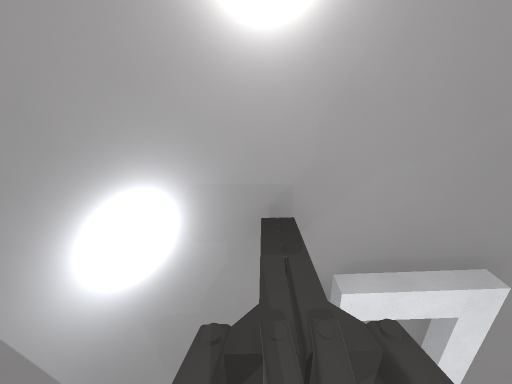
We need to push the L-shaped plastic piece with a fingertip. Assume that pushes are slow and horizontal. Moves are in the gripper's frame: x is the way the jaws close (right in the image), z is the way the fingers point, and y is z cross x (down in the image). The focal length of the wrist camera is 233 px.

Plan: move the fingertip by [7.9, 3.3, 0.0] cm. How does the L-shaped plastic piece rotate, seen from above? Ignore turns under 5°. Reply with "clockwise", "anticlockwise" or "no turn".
no turn

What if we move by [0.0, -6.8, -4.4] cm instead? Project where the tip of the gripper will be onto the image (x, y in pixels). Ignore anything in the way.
[304, 61]
